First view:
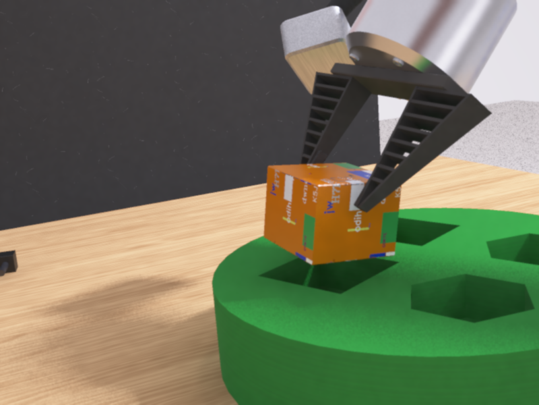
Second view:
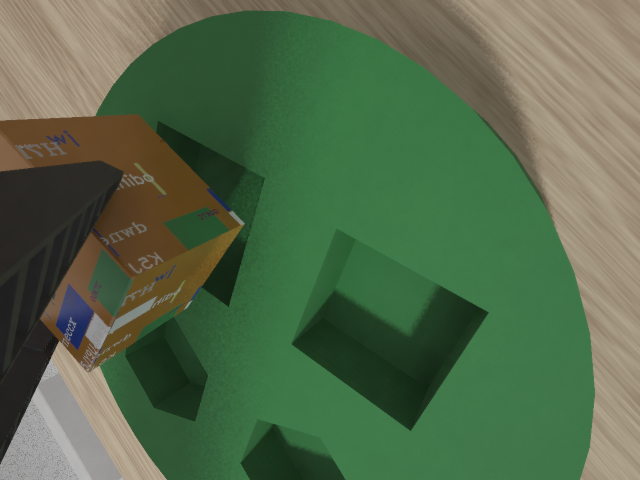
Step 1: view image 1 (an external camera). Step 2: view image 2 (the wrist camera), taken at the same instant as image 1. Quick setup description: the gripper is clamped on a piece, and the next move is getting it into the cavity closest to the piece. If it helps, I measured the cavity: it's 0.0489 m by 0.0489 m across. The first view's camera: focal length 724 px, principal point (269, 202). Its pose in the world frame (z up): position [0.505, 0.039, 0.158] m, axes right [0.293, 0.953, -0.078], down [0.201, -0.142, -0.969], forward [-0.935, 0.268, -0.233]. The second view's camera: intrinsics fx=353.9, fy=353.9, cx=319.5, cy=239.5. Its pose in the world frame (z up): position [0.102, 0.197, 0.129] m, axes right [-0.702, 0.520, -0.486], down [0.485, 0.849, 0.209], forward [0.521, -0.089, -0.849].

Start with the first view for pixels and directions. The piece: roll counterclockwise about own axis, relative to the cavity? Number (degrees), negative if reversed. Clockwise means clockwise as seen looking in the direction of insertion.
-21
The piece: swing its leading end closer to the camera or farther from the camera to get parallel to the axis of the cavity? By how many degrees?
1° farther
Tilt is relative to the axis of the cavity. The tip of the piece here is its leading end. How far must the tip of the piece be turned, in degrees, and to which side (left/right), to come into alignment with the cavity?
8 degrees, right
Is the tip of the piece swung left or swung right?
It's swung left.
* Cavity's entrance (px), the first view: (329, 268)
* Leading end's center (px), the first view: (327, 246)
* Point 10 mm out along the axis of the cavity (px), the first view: (327, 249)
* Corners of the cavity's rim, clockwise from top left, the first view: (257, 275), (319, 248), (399, 262), (340, 294)
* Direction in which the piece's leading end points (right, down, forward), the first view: [-0.06, 0.97, 0.23]
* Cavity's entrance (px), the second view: (193, 214)
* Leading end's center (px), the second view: (165, 219)
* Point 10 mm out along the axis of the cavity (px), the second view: (169, 219)
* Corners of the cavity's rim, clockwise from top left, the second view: (157, 120), (265, 178), (228, 307), (140, 241)
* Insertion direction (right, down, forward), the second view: [0.49, -0.21, 0.85]
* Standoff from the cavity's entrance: 11.3 mm
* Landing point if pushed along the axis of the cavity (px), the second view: (193, 214)
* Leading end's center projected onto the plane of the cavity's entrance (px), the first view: (328, 268)
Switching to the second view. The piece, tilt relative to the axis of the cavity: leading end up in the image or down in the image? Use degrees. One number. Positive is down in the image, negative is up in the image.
-8
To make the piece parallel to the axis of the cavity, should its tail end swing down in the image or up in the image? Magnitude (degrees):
8° up
